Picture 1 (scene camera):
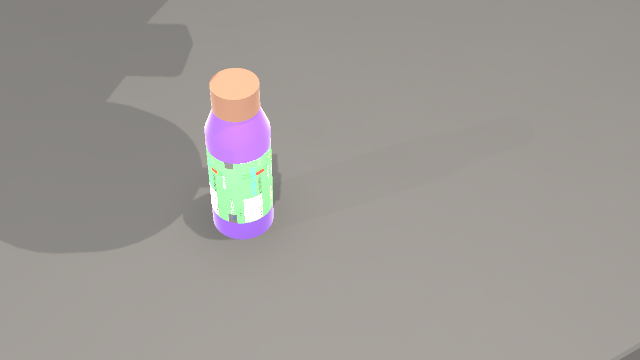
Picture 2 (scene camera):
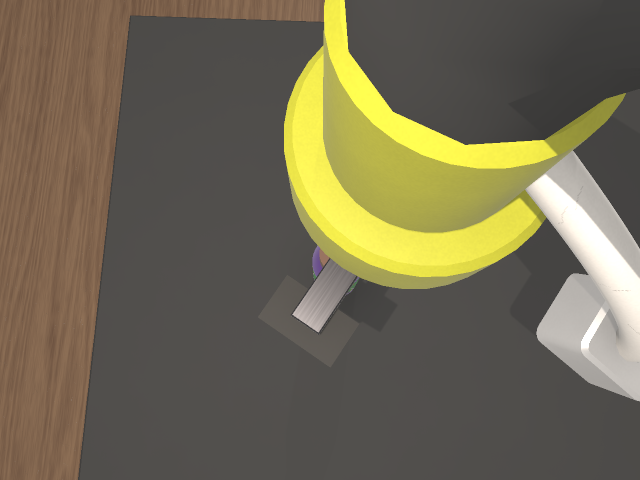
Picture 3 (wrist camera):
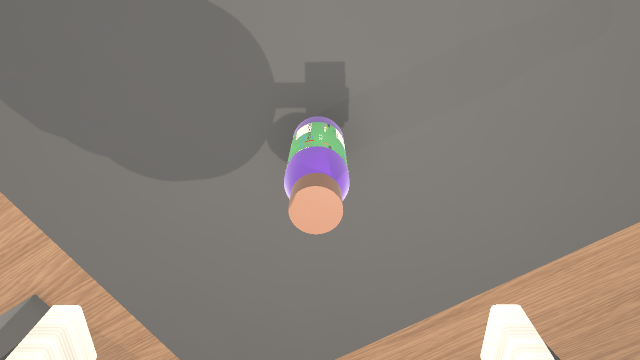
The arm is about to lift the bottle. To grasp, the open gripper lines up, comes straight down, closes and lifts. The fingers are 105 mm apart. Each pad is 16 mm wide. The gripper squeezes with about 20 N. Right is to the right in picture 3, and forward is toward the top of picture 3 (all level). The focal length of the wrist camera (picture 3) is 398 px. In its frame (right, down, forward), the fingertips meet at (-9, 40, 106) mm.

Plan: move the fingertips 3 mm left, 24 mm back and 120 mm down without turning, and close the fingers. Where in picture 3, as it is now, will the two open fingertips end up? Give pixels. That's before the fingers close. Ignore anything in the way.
(208, 202) and (393, 202)

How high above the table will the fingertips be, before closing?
88 mm

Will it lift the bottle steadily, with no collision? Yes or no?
Yes

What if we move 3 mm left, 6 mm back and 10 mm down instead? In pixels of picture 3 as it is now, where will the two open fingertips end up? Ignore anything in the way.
(103, 320) and (458, 320)

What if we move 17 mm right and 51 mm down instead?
(204, 230) and (478, 229)

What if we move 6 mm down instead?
(101, 316) and (477, 315)

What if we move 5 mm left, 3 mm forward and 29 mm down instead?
(120, 257) and (439, 256)

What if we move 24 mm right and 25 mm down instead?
(204, 273) and (529, 272)

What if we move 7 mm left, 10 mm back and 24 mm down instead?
(116, 300) and (432, 299)
